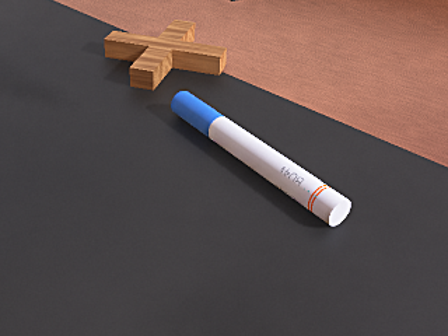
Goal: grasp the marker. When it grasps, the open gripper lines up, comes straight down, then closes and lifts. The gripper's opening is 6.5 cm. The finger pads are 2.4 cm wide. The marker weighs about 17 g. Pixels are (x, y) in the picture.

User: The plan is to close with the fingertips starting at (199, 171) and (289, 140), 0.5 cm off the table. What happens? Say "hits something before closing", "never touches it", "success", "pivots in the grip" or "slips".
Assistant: success
